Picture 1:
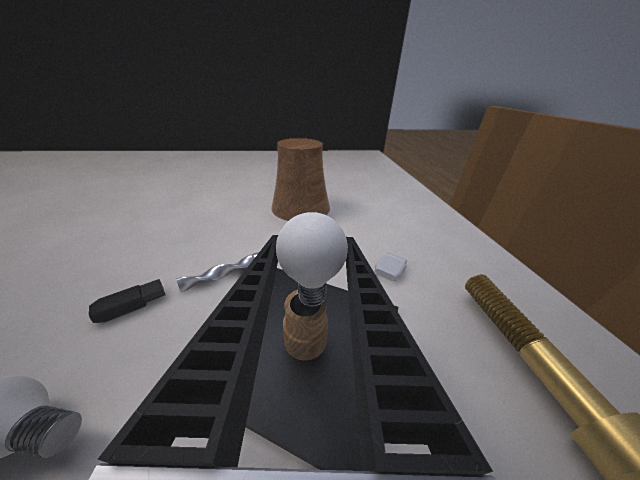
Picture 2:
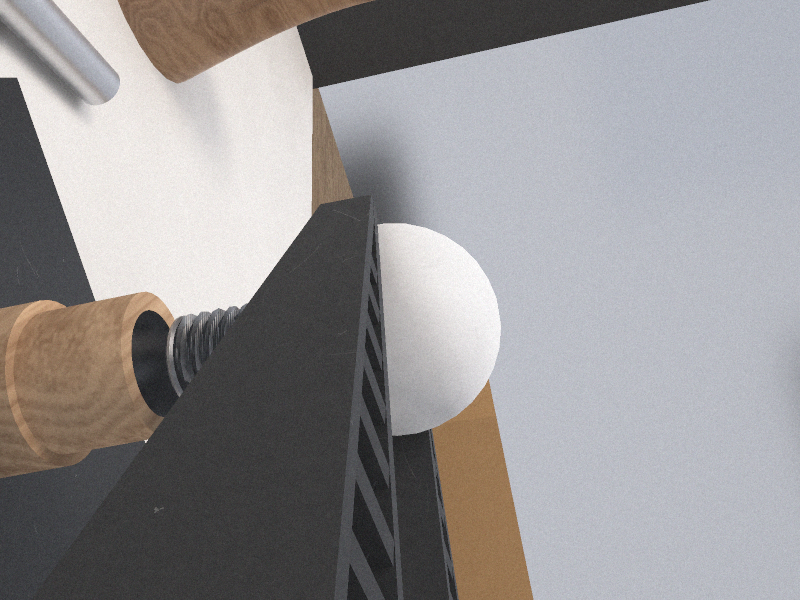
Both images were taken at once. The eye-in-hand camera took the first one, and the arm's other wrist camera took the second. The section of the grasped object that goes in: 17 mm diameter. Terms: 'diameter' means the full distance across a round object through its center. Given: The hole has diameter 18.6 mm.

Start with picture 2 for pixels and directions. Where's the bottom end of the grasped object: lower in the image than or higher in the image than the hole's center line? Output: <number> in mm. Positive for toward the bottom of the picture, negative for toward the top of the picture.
0.6

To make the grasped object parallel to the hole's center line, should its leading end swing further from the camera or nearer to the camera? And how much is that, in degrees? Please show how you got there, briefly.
If it were straight, the grasped object would be seen about 68° from end-on
It's seen about 64° from end-on
Its rear end leans 68 - 64 = 4° nearer to the camera, so its leading end points further from the camera
Answer: Nearer, 4 degrees

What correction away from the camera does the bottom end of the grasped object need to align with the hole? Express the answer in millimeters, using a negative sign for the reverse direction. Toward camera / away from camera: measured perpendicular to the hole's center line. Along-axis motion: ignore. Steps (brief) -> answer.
Picture 2: leading end at (187, 361), hole at (158, 363)
Picture 1: leading end at (312, 295), hole at (305, 303)
Let g be the gap along the axis, d the offset away from picture 2's camera, and s the offset downward in picture 2
s ≈ 0.6 mm
In picture 2 it looks 4.8 mm out along the axis: 0.91 g + 0.41 d = 4.8
In picture 1 it looks 4.1 mm across the axis (right is positive): 0.69 d + 0.72 s = 4.1
Solving: g = 2.9 mm, d = 5.3 mm
Answer: -5.3
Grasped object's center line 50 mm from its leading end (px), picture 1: (311, 229)
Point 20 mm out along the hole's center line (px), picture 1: (305, 279)
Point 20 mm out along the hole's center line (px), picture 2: (269, 341)
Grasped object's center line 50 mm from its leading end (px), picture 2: (463, 317)
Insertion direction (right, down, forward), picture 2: [-0.98, 0.19, 0.09]
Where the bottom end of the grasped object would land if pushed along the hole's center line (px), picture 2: (171, 364)
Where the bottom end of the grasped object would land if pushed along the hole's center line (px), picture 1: (312, 299)

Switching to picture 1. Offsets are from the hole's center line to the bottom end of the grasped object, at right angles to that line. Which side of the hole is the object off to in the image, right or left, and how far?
Right, 4.0 mm

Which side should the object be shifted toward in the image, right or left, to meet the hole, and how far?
Left, 4.0 mm

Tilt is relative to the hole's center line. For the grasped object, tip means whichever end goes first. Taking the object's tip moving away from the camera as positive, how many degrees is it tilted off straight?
4°

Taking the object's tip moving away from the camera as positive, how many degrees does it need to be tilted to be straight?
-4°
